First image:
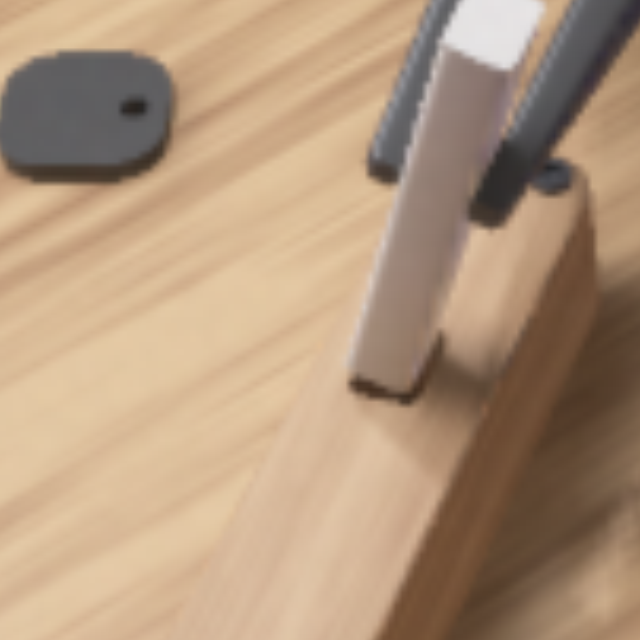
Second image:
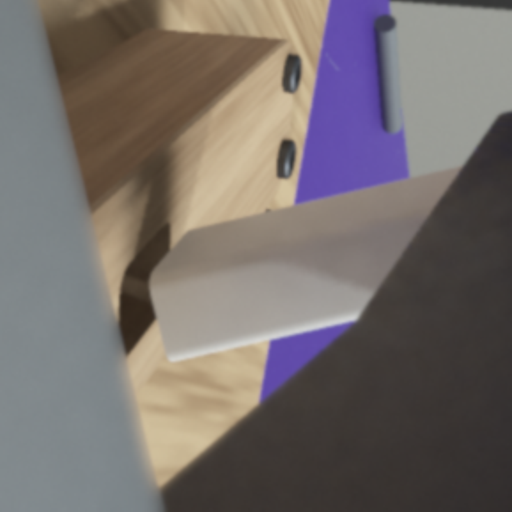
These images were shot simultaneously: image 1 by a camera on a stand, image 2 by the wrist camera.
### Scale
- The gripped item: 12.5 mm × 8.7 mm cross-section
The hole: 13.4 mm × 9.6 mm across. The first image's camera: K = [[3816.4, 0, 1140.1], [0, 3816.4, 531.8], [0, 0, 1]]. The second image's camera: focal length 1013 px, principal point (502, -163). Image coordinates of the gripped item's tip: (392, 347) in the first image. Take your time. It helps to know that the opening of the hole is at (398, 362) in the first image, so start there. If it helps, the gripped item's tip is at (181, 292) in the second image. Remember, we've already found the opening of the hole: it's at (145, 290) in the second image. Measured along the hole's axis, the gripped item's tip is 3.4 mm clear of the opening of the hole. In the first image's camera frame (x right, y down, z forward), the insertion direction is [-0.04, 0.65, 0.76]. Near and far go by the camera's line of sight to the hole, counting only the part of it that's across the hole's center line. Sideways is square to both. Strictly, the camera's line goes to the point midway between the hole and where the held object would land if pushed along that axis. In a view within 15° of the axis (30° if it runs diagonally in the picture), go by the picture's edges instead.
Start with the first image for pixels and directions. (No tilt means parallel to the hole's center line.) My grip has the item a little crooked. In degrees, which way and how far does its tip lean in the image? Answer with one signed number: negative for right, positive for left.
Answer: 16°
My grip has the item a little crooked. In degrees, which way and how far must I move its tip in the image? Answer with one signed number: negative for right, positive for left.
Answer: -16°
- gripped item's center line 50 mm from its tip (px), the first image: (472, 89)
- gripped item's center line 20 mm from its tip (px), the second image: (376, 246)
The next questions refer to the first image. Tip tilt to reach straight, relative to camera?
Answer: 8° toward the camera.
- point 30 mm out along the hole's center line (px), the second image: (448, 316)
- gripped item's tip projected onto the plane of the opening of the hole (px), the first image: (395, 366)
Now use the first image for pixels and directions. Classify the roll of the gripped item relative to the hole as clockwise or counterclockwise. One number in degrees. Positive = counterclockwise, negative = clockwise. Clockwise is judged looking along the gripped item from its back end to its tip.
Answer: 0
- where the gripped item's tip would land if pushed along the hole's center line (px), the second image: (147, 289)
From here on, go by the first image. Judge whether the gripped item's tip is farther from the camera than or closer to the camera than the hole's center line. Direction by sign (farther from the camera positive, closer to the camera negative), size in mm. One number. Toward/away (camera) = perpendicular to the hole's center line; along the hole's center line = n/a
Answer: -1
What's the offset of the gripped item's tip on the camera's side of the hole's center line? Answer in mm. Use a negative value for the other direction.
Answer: 1
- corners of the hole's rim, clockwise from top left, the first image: (381, 318), (452, 333), (415, 407), (343, 392)
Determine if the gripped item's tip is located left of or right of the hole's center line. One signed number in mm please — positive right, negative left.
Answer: 0
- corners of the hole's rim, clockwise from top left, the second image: (172, 215), (166, 306), (113, 375), (120, 272)
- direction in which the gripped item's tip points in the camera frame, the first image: [-0.34, 0.56, 0.76]
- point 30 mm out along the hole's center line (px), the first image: (371, 192)
